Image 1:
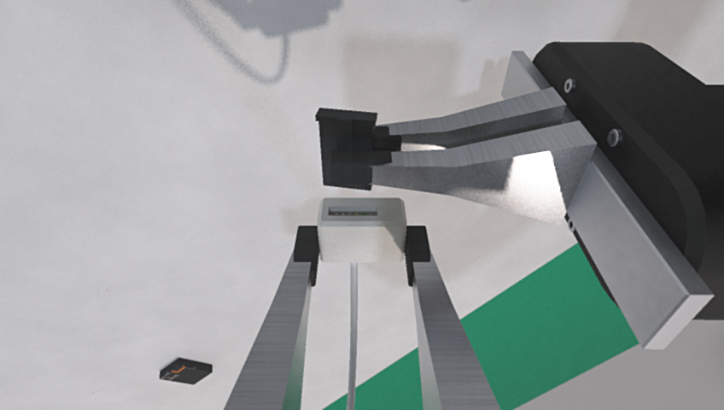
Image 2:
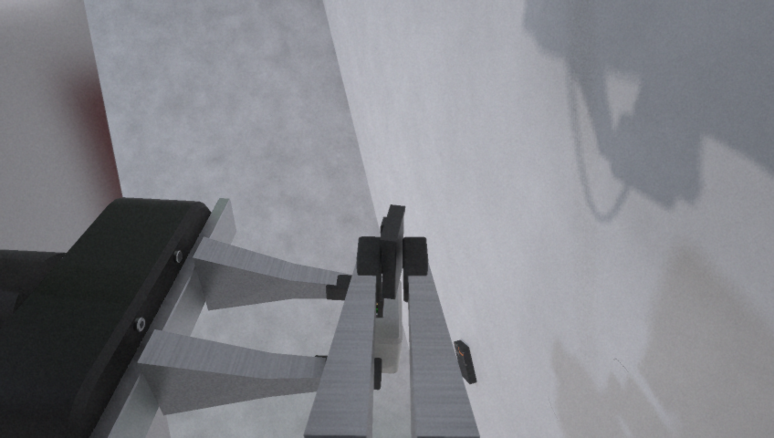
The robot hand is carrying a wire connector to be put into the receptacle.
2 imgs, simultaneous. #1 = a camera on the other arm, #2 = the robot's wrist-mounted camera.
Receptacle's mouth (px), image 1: (353, 210)
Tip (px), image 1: (348, 184)
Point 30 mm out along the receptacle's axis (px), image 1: (351, 138)
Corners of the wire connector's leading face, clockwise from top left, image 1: (325, 177), (373, 183), (371, 191), (322, 186)
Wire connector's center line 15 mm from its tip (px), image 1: (347, 150)
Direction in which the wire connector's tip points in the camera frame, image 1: [-0.01, 0.75, 0.66]
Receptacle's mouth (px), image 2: (377, 298)
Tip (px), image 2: (392, 281)
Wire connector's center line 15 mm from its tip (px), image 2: (393, 252)
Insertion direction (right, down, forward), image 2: [-0.06, 0.79, 0.61]
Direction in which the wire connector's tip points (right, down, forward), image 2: [0.00, 0.79, 0.62]
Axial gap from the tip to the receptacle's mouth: 8.1 mm
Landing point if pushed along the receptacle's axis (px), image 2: (391, 296)
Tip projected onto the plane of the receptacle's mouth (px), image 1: (348, 202)
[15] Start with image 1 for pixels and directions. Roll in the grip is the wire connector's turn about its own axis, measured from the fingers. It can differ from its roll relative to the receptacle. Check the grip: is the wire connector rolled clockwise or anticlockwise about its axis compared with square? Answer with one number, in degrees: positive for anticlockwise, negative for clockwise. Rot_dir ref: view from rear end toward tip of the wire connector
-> -10
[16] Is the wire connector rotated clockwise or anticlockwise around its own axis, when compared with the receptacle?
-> Clockwise
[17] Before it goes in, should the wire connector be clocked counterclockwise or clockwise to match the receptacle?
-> counterclockwise
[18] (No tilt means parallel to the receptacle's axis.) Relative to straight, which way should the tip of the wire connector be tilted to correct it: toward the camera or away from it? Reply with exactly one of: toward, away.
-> toward
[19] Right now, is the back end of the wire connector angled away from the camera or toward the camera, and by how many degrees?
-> Toward the camera, 4 degrees
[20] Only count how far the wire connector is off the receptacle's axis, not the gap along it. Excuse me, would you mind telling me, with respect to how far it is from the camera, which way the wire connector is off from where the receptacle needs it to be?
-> Too far from the camera
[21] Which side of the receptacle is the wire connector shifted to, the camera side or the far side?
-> The far side, 5.6 mm.
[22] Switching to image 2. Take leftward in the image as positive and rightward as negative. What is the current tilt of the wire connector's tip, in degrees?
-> -4°
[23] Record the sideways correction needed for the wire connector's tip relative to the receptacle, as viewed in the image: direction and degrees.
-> Left, 4°
